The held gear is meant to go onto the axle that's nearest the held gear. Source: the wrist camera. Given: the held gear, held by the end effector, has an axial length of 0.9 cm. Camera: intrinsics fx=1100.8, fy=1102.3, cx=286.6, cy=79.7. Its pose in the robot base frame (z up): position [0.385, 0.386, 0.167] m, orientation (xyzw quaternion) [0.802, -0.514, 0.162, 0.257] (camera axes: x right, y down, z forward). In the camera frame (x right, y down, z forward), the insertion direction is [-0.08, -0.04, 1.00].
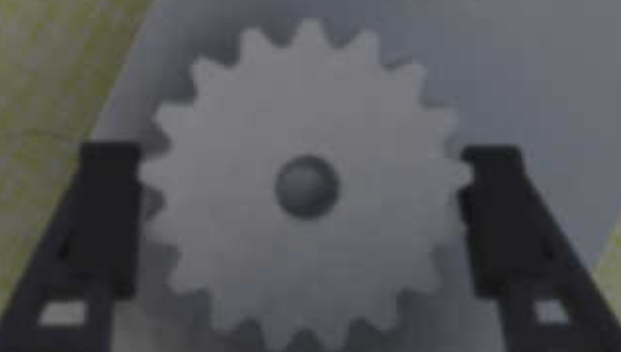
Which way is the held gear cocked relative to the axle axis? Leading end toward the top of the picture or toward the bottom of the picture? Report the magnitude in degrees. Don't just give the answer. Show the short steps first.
Leading end at (300, 177)
10 mm back along its center line: (308, 188)
If it were straight, that would be at (308, 188)
The difference has a component of 0.0 px toward the top of the picture
At about 8.38 px/mm, that's 0.0 / 8.38 = 0.0 mm
Its rear end leans asin(0.0 / 10) = 0° that way
Final answer: 0°
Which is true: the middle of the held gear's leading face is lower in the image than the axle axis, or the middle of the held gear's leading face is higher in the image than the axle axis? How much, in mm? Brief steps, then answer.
Leading end at (300, 177), axle at (301, 198)
Gap along the axis ≈ 0.2 mm
Pushed straight on, it lands at (300, 177)
Its miss has a component of 20.3 px toward the top of the picture
Scale that way ≈ 7.77 px/mm
Offset = 20.3 / 7.77 = 2.6 mm
Final answer: higher, 2.6 mm
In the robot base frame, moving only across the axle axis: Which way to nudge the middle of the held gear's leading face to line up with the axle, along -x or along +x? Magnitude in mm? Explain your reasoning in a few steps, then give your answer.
Move right ≈ 0.1 mm, along [0.42, -0.78, 0.46]
Move toward the bottom of the picture ≈ 2.6 mm, along [-0.91, -0.36, 0.21]
x: 0.1 × 0.42 + 2.6 × -0.91 = -2.3 mm
Final answer: -x, 2.3 mm
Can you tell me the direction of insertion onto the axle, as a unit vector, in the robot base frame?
[0.00, -0.50, -0.86]
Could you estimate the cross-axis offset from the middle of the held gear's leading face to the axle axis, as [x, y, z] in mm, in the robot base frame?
[-2.3, -1.0, 0.6]
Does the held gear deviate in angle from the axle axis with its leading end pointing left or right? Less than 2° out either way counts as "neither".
neither
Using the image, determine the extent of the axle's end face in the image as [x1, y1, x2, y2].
[271, 168, 330, 227]
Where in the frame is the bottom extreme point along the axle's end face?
(301, 227)
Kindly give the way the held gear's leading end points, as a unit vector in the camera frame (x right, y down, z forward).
[-0.08, -0.04, 1.00]
